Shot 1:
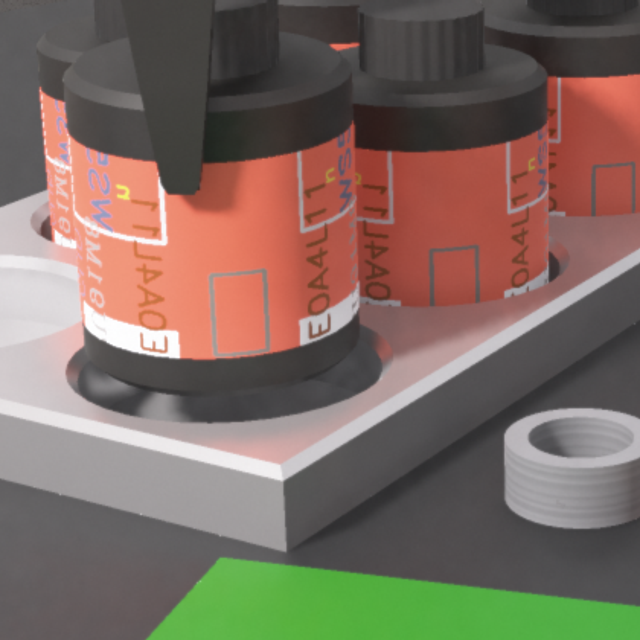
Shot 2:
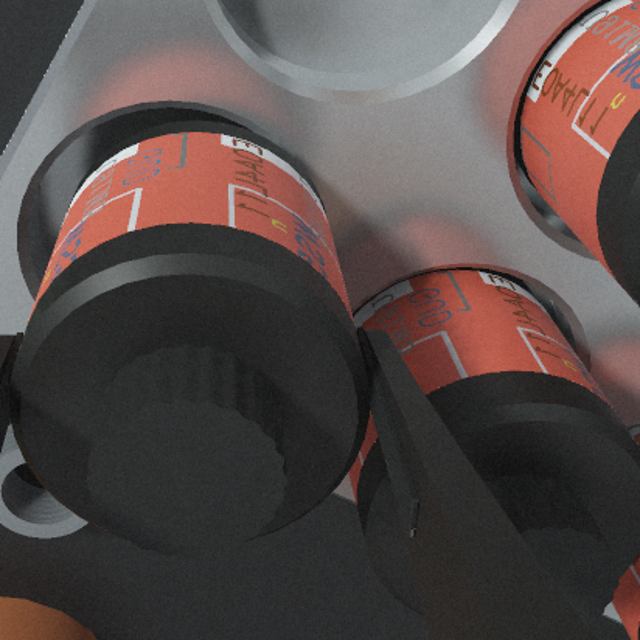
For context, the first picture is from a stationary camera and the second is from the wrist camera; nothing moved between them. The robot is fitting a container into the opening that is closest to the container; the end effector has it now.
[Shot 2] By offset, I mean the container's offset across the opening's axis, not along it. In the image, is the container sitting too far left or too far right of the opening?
Right
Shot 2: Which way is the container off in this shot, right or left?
It's off to the right.
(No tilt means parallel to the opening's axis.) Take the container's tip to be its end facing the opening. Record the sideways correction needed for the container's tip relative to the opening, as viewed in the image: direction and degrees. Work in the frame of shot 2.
Left, 2°
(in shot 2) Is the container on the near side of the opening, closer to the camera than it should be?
Yes
